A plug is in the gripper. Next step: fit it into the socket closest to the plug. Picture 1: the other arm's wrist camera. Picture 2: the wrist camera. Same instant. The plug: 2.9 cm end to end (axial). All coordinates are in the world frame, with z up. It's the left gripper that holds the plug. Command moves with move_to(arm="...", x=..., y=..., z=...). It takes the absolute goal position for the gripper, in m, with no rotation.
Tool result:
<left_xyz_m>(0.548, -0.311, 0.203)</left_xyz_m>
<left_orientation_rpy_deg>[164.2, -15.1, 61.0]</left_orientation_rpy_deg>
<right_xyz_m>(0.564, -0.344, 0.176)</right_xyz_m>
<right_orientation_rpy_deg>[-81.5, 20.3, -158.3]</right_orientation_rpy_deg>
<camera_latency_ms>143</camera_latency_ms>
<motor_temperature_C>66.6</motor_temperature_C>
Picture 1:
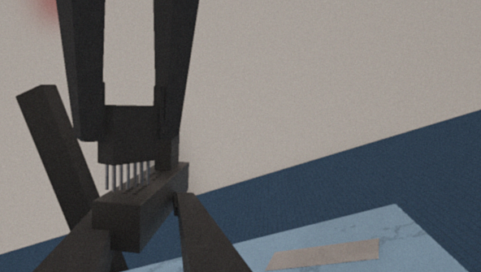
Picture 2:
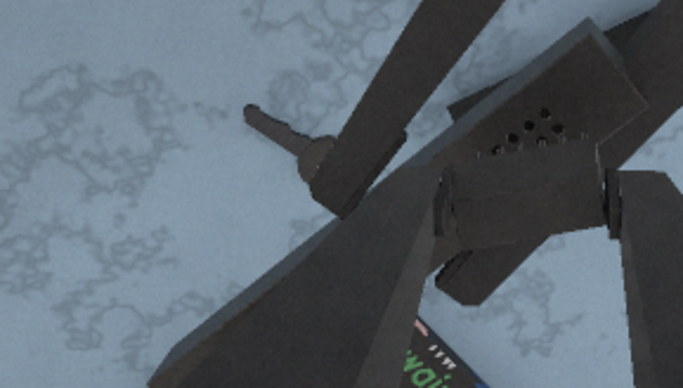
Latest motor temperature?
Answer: 66.6 C
